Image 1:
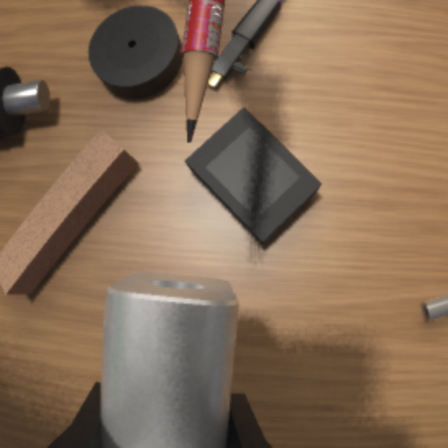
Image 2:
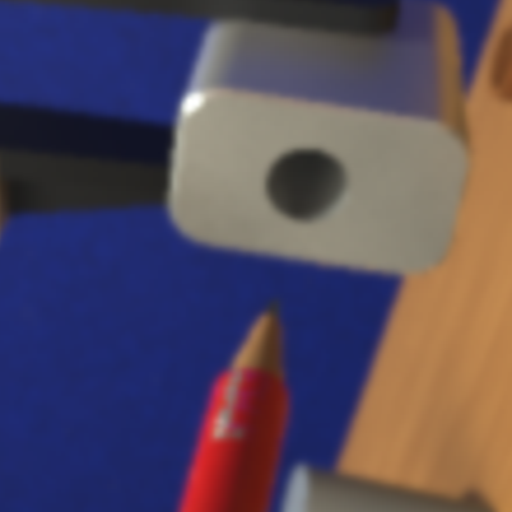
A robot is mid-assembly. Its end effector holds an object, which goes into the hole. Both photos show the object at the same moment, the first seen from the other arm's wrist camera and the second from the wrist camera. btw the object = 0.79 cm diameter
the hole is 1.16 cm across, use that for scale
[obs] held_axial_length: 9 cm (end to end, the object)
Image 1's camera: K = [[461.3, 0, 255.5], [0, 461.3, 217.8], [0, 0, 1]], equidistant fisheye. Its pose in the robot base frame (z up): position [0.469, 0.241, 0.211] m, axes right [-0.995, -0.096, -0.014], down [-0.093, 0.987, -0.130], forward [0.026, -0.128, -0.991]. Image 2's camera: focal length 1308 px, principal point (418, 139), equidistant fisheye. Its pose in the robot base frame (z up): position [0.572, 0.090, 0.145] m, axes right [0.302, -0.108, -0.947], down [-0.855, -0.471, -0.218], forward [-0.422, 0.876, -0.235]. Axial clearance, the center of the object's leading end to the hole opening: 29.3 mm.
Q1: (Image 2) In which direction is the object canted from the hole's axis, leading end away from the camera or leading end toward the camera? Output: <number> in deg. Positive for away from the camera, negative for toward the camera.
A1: 0.4

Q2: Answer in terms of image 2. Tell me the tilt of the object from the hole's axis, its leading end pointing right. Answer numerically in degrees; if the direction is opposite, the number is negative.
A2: 3.5

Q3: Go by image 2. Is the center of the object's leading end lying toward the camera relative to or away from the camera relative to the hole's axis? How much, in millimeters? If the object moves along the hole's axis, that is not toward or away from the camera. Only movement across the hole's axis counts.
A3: 0 mm
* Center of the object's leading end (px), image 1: (189, 142)
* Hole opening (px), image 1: (177, 284)
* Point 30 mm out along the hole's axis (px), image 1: (191, 141)
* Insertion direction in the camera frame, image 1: [-0.09, 0.99, -0.04]
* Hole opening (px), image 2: (307, 185)
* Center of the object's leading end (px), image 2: (275, 301)
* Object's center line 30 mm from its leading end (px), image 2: (235, 466)
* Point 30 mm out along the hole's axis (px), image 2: (294, 309)
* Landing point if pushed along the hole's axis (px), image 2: (291, 181)
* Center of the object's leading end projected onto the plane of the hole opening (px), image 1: (174, 285)

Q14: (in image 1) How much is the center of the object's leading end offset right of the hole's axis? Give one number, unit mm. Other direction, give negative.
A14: 0

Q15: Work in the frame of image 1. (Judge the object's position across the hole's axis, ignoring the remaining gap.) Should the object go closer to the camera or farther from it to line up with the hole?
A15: Farther

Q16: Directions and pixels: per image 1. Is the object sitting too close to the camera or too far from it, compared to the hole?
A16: Too close
